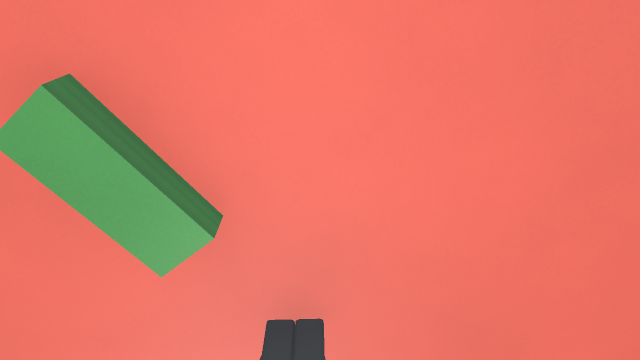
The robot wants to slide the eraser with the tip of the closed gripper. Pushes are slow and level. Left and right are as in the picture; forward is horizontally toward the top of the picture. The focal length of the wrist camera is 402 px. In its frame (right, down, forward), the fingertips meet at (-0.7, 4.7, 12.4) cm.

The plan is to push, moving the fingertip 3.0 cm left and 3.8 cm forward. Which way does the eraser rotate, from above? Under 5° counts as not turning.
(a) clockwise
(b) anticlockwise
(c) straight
c
